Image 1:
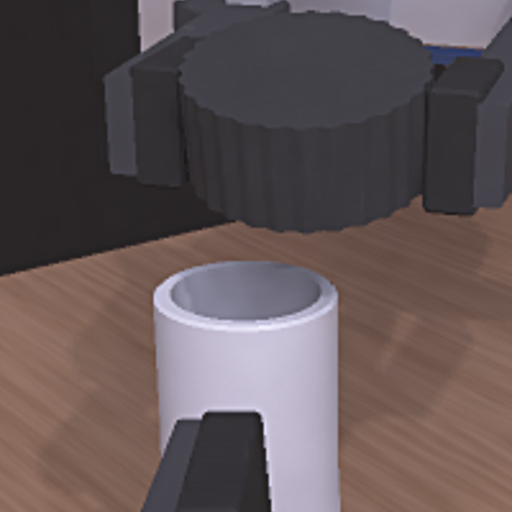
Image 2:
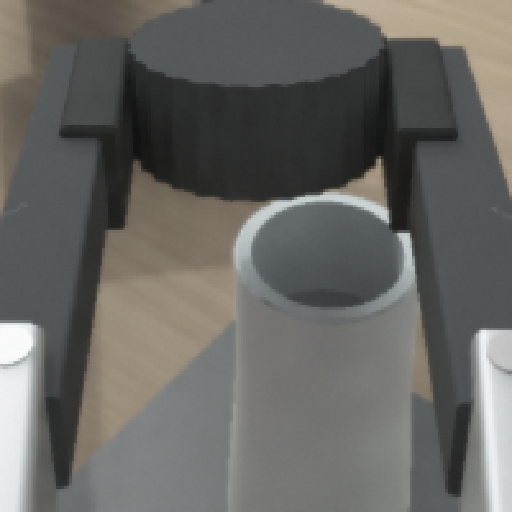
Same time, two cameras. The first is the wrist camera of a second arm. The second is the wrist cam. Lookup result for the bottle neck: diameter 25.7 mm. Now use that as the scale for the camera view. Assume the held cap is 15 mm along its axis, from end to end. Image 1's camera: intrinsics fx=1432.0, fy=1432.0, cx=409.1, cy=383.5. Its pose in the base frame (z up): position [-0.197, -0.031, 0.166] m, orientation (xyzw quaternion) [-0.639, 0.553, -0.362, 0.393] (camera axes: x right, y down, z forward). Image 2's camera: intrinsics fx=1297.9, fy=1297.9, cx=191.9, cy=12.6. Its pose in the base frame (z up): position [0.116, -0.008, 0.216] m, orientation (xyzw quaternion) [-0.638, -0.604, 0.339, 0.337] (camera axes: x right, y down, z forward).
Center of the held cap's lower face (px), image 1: (311, 166)
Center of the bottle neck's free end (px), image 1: (246, 291)
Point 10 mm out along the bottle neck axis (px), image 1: (244, 223)
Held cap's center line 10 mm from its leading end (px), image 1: (308, 99)
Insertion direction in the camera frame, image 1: [-0.03, 0.90, 0.43]
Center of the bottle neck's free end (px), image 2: (327, 252)
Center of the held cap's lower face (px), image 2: (258, 144)
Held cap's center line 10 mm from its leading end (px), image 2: (256, 72)
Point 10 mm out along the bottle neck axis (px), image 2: (330, 196)
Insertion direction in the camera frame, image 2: [0.03, 0.84, 0.54]
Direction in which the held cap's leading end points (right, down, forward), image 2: [0.04, 0.95, 0.32]
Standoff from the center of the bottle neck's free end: 0.019 m
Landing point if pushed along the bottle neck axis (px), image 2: (258, 252)
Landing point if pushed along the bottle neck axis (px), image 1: (312, 298)
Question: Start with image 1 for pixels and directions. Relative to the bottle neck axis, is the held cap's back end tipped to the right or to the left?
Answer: Left
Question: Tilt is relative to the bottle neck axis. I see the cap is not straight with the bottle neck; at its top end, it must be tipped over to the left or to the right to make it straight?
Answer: It must be tipped to the right.
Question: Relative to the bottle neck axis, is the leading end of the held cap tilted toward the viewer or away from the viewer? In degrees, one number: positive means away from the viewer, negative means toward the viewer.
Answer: 13.7
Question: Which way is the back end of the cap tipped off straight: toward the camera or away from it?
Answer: The back end is tipped toward the camera.
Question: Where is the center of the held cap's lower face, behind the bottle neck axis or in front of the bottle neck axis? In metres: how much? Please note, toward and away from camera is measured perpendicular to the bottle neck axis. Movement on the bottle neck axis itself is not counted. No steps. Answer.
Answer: In front, 0.003 m
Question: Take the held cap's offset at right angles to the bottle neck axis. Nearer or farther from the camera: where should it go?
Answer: farther
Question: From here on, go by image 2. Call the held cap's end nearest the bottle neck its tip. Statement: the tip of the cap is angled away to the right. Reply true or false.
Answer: true
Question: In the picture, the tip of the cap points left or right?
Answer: right
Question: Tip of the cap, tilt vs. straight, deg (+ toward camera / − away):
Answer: 13.9°
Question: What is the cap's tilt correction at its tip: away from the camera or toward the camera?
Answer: The tip needs 13.9° away from the camera.
